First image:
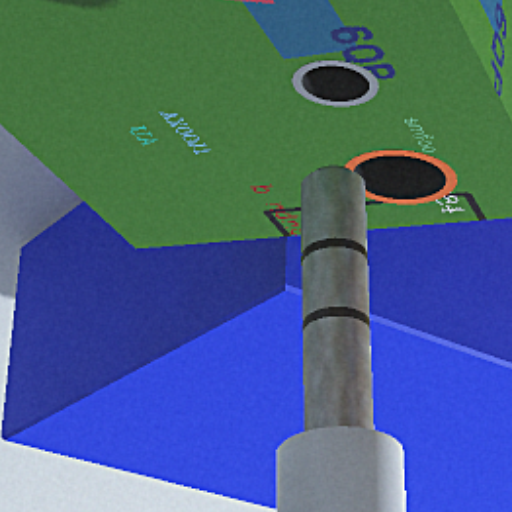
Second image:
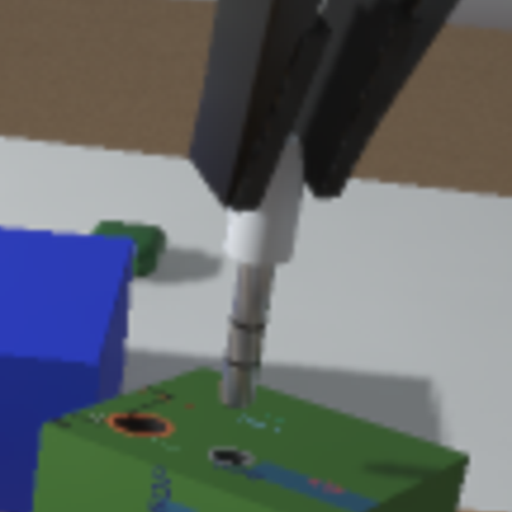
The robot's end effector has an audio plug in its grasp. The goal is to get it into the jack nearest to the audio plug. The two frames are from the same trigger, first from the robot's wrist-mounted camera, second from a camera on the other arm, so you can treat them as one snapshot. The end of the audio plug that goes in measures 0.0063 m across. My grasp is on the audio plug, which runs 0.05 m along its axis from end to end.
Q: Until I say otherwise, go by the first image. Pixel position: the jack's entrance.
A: [335, 83]
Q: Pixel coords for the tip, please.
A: [332, 178]
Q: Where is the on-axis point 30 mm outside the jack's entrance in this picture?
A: [302, 359]
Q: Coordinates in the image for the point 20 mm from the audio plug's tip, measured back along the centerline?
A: [337, 356]
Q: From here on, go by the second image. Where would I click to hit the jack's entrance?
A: [231, 457]
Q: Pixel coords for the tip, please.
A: [236, 403]
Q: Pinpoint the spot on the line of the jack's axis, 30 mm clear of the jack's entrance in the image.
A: [257, 300]
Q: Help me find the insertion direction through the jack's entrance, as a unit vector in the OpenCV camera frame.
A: [-0.10, 0.89, 0.44]
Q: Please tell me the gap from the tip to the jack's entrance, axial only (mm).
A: 10.6 mm
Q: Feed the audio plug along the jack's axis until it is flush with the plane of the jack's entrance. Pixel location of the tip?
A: [227, 457]
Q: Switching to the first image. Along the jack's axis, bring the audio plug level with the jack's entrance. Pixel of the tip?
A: [343, 84]
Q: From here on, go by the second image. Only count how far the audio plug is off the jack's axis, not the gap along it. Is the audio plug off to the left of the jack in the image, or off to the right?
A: It's off to the left.
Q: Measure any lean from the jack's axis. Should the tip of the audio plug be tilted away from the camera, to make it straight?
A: No
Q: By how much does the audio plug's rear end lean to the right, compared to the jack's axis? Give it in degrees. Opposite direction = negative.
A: -1
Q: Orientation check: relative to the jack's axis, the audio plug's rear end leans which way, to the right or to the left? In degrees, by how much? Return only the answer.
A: left, 1 degree
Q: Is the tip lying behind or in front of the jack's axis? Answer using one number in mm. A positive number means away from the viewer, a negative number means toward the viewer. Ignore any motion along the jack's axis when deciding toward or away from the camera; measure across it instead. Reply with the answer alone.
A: -0.4
